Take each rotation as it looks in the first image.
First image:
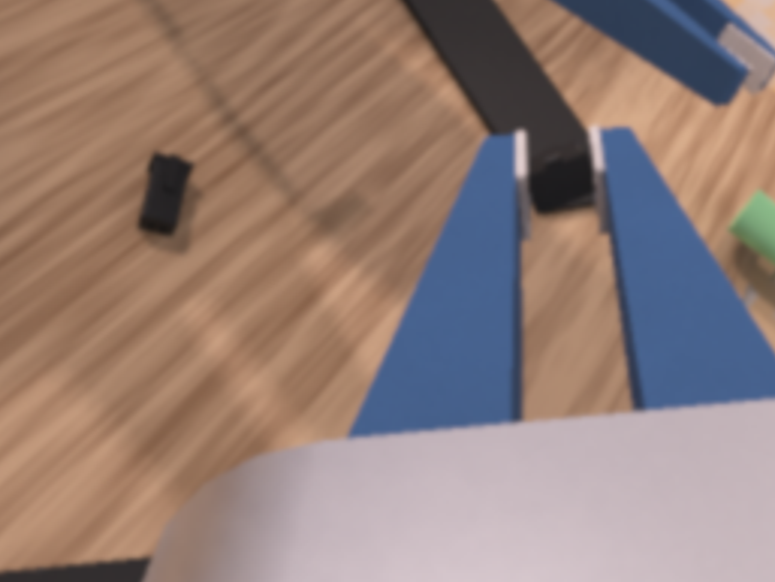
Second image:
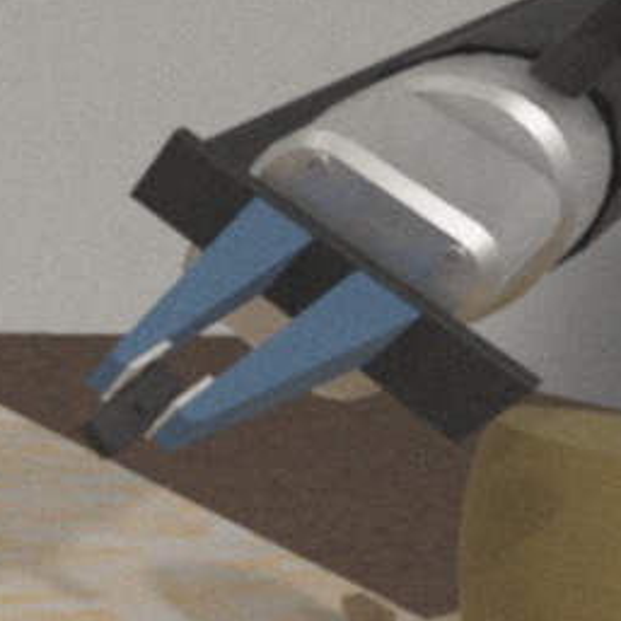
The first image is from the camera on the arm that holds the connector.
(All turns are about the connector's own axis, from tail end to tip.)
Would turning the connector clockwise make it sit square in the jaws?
yes

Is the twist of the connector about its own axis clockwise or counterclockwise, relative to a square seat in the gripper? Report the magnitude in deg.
counterclockwise, 18 deg
